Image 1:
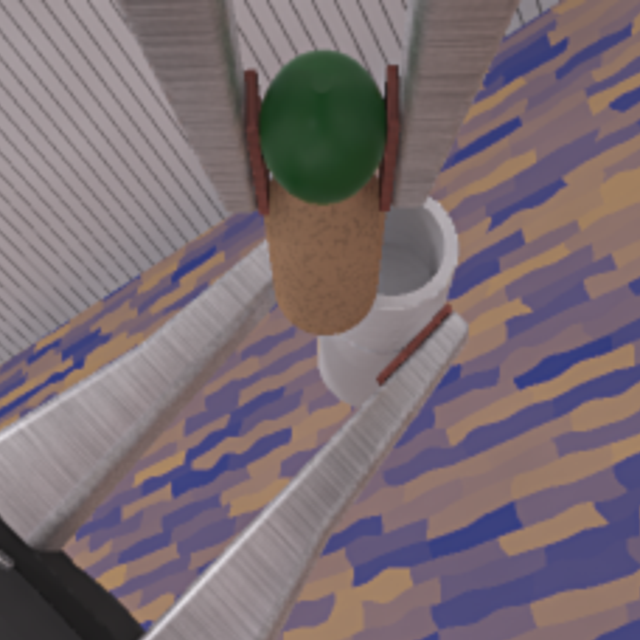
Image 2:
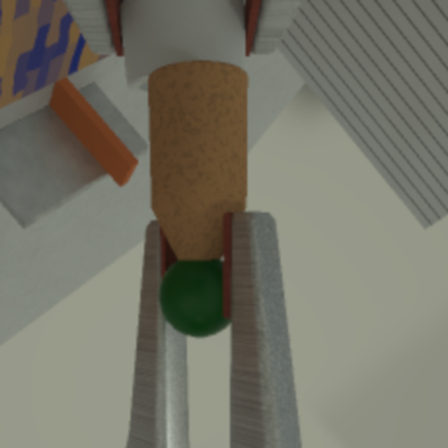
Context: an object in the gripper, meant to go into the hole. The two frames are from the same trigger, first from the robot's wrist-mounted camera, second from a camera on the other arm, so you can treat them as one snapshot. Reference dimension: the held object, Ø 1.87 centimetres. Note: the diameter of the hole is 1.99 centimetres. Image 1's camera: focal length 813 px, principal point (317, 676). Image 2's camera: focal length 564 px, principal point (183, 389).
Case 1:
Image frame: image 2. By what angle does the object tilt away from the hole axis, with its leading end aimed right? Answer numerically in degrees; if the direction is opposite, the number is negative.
3
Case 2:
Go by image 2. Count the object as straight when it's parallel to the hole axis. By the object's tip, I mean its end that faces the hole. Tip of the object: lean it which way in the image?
Left
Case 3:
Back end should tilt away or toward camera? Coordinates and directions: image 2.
away
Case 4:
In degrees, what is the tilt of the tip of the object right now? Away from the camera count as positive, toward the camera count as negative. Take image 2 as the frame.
+6°
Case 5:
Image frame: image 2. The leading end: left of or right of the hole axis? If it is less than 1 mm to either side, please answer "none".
right
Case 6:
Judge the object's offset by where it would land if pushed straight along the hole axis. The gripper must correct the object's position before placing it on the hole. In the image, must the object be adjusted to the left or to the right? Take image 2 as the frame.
To the left
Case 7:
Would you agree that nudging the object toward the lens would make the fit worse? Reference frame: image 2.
Yes
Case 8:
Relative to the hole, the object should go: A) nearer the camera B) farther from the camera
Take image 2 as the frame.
B
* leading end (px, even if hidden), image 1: (326, 285)
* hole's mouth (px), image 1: (391, 245)
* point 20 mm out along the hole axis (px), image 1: (405, 162)
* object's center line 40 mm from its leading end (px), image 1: (323, 133)
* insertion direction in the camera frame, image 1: [-0.02, 0.13, 0.99]
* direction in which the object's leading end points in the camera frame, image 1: [0.02, 0.02, 1.00]
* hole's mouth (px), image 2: (186, 84)
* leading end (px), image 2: (197, 76)
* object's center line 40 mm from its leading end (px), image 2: (199, 293)
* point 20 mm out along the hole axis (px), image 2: (192, 185)
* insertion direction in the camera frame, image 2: [-0.07, -0.94, -0.33]
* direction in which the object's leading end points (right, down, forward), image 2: [-0.02, -0.97, -0.23]
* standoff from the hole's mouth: 1.2 mm
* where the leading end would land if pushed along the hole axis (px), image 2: (197, 69)
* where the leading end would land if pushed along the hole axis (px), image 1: (325, 289)
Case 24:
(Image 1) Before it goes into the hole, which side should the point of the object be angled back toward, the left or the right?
It should be angled back toward the left.
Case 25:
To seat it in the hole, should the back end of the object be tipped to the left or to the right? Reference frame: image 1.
right
